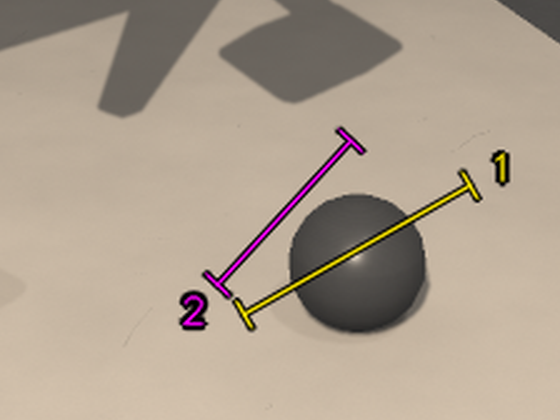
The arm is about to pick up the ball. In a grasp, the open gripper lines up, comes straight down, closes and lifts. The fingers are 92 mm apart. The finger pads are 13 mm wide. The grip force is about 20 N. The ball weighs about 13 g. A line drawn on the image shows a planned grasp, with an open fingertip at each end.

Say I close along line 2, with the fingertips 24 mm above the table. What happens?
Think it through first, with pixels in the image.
Open fingertips: (217, 284) and (350, 140)
Way in: clear.
Between the pads: nothing. They close 1 mm to the side of it.
Answer: The fingers miss it, and close on air.
